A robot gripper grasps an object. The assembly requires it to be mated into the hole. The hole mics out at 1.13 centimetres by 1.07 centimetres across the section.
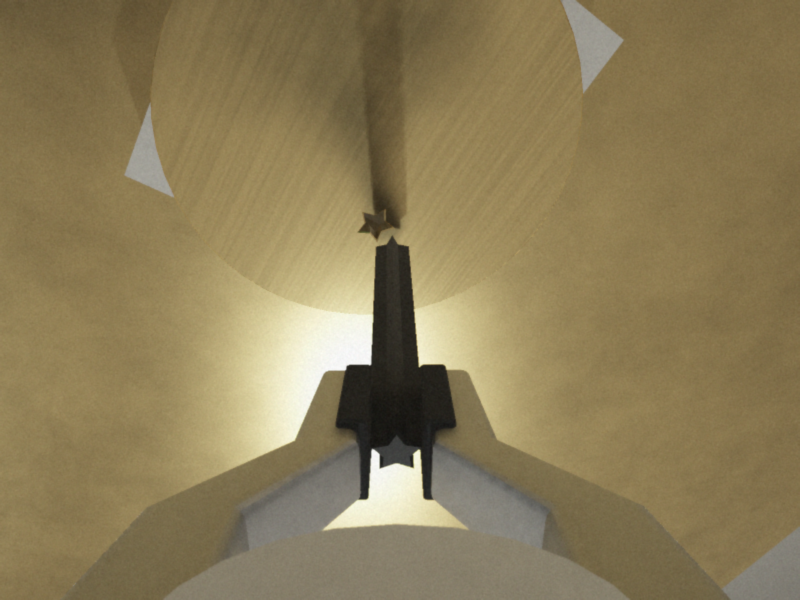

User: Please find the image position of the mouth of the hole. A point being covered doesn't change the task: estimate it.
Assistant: (375, 224)
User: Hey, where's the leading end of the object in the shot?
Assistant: (392, 250)
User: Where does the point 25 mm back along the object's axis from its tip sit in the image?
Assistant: (393, 286)
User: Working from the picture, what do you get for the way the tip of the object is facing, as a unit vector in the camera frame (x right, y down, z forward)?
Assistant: [-0.02, -0.49, 0.87]
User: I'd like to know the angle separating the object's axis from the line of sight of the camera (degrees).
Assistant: 24
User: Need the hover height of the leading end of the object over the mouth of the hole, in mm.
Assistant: 5.8
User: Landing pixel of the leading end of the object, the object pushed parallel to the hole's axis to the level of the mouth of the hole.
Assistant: (390, 241)
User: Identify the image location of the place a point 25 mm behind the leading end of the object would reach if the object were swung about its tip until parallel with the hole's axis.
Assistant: (400, 294)
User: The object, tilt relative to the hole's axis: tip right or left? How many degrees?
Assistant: 4° right
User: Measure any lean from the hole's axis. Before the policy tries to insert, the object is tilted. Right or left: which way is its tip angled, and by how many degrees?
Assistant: Right, 4 degrees
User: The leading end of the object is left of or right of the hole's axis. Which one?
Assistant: Right
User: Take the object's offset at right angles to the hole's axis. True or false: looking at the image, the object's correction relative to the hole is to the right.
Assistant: False
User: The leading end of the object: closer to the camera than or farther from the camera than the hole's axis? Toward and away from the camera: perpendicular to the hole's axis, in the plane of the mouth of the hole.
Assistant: Farther
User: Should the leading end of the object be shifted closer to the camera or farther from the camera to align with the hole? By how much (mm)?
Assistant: 7.2 mm closer
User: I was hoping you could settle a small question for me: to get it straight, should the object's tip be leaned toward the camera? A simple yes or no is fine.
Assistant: Yes
